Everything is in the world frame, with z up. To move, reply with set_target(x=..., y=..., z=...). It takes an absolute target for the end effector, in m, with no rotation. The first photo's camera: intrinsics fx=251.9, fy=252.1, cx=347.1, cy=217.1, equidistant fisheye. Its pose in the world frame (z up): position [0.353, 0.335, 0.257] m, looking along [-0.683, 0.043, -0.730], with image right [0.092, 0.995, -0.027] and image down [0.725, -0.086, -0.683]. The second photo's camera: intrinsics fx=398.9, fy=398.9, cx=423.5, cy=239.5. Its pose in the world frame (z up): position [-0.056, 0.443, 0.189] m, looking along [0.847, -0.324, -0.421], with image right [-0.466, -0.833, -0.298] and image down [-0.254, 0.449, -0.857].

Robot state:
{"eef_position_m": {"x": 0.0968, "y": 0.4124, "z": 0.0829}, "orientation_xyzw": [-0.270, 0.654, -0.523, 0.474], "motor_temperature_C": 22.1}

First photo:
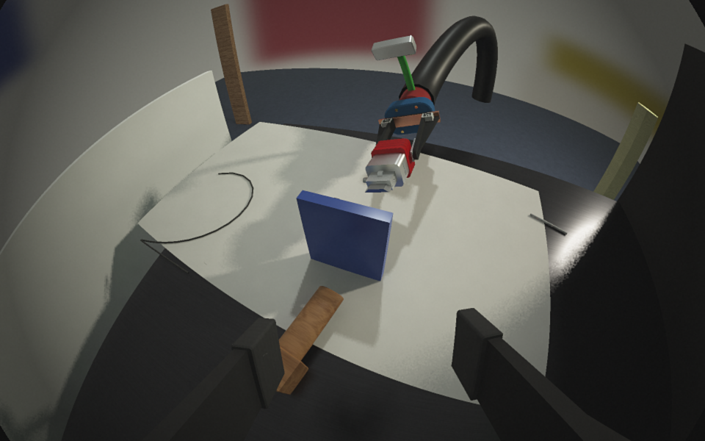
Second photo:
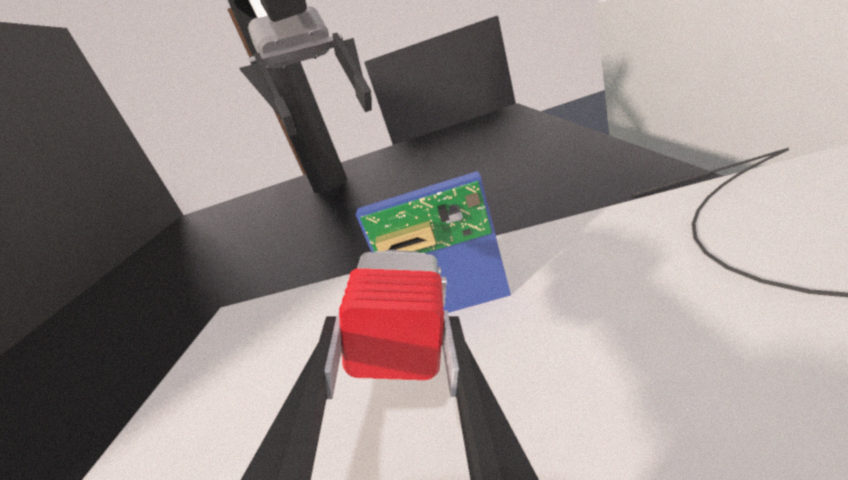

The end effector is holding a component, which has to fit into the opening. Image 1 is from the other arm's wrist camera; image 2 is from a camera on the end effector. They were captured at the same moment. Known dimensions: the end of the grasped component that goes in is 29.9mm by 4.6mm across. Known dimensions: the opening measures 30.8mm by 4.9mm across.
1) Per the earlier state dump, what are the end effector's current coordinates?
{"x": 0.0968, "y": 0.4124, "z": 0.0829}
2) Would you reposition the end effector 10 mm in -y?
set_target(x=0.0968, y=0.4024, z=0.0829)
